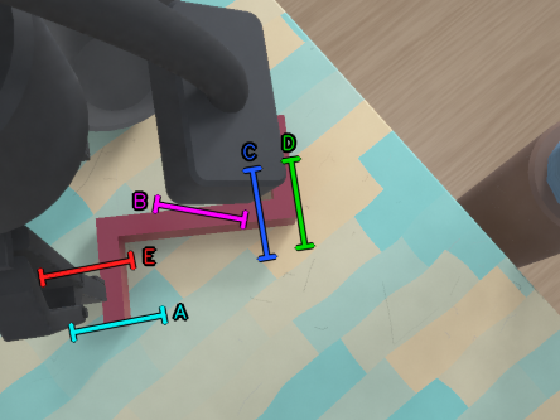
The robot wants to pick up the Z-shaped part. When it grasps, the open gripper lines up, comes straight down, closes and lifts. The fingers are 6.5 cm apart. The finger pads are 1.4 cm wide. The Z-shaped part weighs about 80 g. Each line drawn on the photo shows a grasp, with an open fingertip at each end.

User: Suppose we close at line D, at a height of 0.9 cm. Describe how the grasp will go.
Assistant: A finger hits the Z-shaped part on the way in.
